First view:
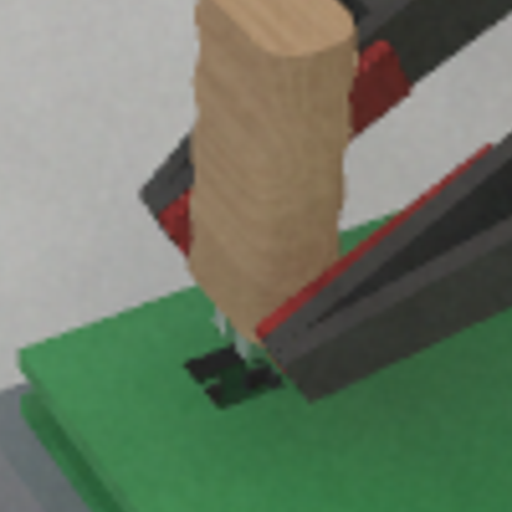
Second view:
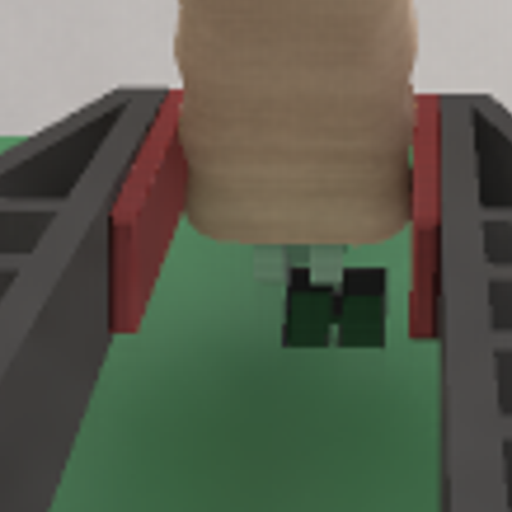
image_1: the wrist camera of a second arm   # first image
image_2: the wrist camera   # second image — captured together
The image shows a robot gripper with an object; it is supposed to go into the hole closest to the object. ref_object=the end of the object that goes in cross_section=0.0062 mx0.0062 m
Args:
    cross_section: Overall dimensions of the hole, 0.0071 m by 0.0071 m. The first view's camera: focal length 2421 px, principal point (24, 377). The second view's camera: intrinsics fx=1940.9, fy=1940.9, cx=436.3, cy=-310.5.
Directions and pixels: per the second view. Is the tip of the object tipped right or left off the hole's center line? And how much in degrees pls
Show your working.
Tip at (301, 255)
20 mm back along its center line: (297, 43)
If it were straight, that would be at (297, 43)
The difference has a component of 0.0 px right
At about 14.98 px/mm, that's 0.0 / 14.98 = 0.0 mm
Its rear end leans asin(0.0 / 20) = 0° that way
=> 0°
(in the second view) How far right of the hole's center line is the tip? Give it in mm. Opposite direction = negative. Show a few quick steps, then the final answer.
Tip at (301, 255), hole at (335, 306)
Gap along the axis ≈ 6.4 mm
Pushed straight in, it lands at (302, 316)
Its miss has a component of 33.2 px left
Scale that way ≈ 13.52 px/mm
Offset = 33.2 / 13.52 = 2.5 mm
=> -2.5
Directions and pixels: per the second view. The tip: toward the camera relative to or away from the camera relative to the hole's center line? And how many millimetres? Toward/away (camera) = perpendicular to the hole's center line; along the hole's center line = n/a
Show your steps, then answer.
The second view: tip at (301, 255), hole at (335, 306)
The first view: tip at (257, 337), hole at (233, 374)
Let g be the gap along the axis, d the offset away from the second view's camera, and s the offset to the right in the second view
s ≈ -2.5 mm
In the second view it looks 3.6 mm out along the axis: 0.66 g + 0.75 d + 0.01 s = 3.6
In the first view it looks 3.6 mm out along the axis: 0.72 g - 0.41 d + 0.56 s = 3.6
Solving: g = 6.5 mm, d = -0.9 mm
=> 0.9 mm toward
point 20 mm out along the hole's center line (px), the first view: (241, 218)
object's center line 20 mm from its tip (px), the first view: (267, 175)
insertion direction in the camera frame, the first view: [0.02, 0.72, 0.70]
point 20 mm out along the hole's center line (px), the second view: (334, 105)
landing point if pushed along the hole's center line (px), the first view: (255, 385)
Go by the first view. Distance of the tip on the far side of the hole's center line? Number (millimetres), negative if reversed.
-1.5
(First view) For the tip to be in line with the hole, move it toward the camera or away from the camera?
away
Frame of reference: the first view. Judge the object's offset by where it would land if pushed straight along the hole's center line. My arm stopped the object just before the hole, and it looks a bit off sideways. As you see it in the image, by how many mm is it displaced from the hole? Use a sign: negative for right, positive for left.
-2.1 mm
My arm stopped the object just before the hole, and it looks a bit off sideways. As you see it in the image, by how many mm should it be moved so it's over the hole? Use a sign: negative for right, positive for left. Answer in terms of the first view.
+2.1 mm
